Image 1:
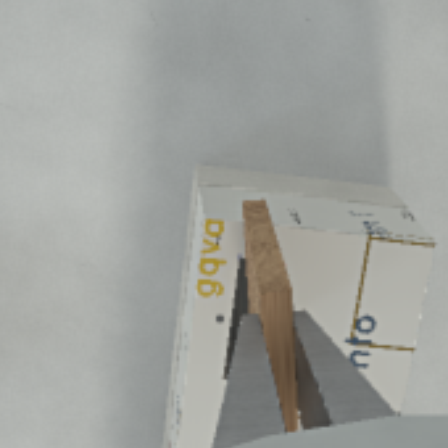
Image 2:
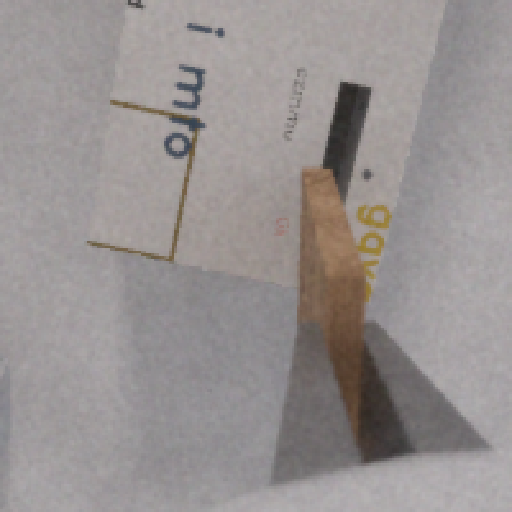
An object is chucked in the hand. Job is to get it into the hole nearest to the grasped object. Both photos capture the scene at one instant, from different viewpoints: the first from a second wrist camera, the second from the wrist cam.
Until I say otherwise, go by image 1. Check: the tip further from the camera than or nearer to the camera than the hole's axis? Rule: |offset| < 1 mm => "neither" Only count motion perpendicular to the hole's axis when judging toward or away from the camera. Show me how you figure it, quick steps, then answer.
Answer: Tip at [257, 264], hole at [243, 320]
Gap along the axis ≈ 3.1 mm
Pushed straight in, it lands at [256, 260]
Its miss has a component of 55.3 px nearer to the camera
Scale that way ≈ 3.85 px/mm
Offset = 55.3 / 3.85 = 14.4 mm
Final answer: nearer

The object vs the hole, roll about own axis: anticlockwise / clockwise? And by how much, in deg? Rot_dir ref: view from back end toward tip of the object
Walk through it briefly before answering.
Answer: Across its tip, its midline runs from [246, 265] to [269, 263]
Matched to the hole, that would run from [246, 263] to [269, 265]
So it's rolled about 11° anticlockwise
Final answer: anticlockwise, 11 degrees

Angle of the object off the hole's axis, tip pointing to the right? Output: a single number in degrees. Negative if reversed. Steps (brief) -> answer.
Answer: Tip at [257, 264]
50 mm back along its center line: [272, 337]
If it were straight, that would be at [280, 344]
The difference has a component of 6.2 px to the left
At about 5.19 px/mm, that's 6.2 / 5.19 = 1.2 mm
Its back end leans asin(1.2 / 50) = 1° that way, so its tip points to the right
Final answer: 1

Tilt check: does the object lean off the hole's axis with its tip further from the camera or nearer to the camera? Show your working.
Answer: Tip at [257, 264]
50 mm back along its center line: [272, 337]
If it were straight, that would be at [280, 344]
The difference has a component of 8.0 px nearer to the camera
At about 4.78 px/mm, that's 8.0 / 4.78 = 1.7 mm
Its back end leans asin(1.7 / 50) = 2° that way, so its tip points further from the camera
Final answer: further

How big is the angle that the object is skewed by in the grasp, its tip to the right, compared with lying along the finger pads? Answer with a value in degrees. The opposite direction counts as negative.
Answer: 0
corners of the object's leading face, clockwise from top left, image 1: [241, 200], [265, 199], [272, 326], [250, 327]
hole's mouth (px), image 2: [337, 168]
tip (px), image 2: [313, 249]
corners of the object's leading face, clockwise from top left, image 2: [301, 167], [330, 168], [324, 326], [296, 326]
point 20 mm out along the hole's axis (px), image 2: [342, 188]
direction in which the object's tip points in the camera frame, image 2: [-0.01, -0.35, 0.94]
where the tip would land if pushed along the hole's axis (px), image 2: [312, 245]
